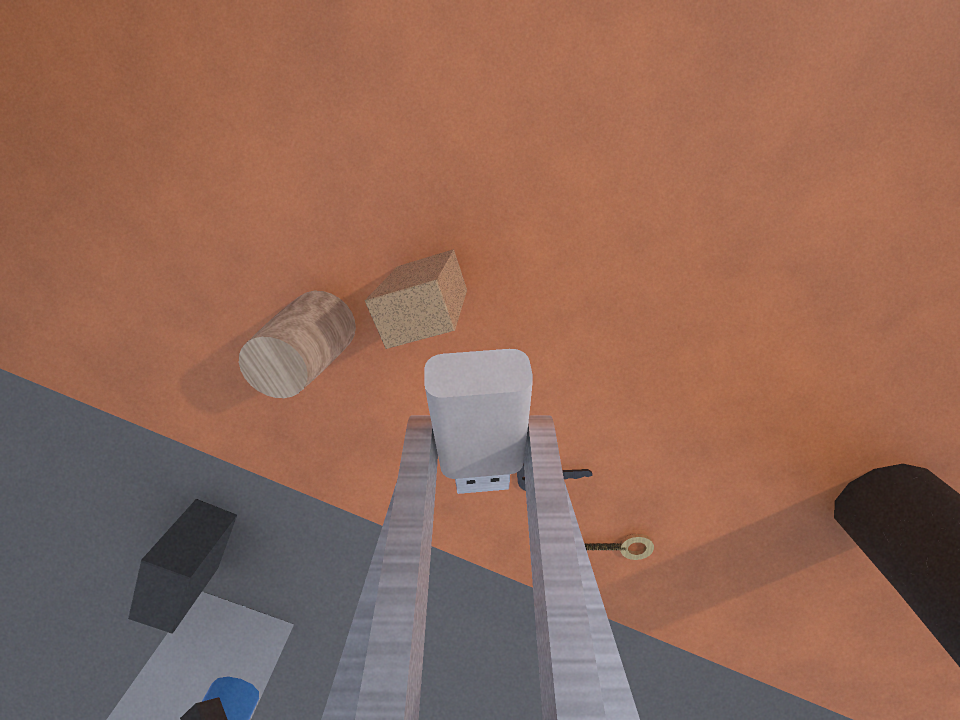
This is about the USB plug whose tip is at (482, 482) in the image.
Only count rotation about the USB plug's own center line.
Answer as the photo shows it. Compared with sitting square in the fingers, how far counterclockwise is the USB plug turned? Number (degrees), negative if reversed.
4.7
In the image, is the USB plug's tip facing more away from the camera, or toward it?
Away
